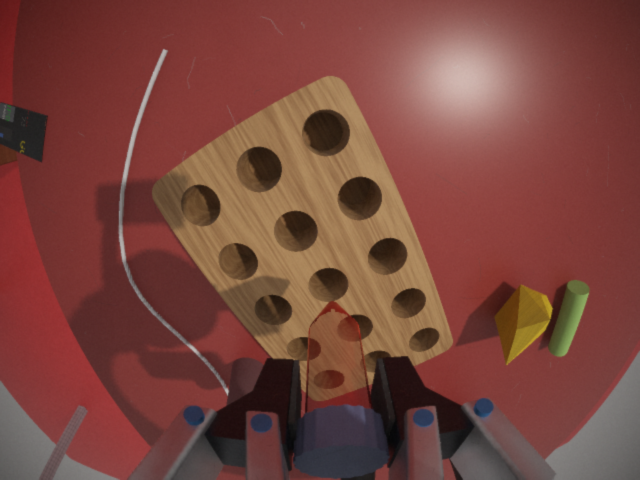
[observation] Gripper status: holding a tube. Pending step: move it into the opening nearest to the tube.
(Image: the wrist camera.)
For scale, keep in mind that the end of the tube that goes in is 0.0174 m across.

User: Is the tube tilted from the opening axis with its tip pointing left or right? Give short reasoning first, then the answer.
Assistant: Tip at (332, 305)
50 mm back along its center line: (339, 418)
If it were straight, that would be at (345, 416)
The difference has a component of 6.9 px left
At about 3.96 px/mm, that's 6.9 / 3.96 = 1.7 mm
Its tail end leans asin(1.7 / 50) = 2° that way, so its tip points right
=> Right

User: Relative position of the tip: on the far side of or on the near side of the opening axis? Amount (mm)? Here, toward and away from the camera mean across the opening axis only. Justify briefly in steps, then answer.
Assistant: Tip at (332, 305), opening at (328, 285)
Gap along the axis ≈ 33.4 mm
Pushed straight in, it lands at (327, 265)
Its miss has a component of 19.8 px to the near side
Scale that way ≈ 1.74 px/mm
Offset = 19.8 / 1.74 = 11.4 mm
=> 11.4 mm to the near side
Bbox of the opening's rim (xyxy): [308, 267, 348, 301]
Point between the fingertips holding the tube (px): (337, 379)
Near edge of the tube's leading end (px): (331, 301)
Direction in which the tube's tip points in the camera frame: [0.00, -0.40, 0.92]
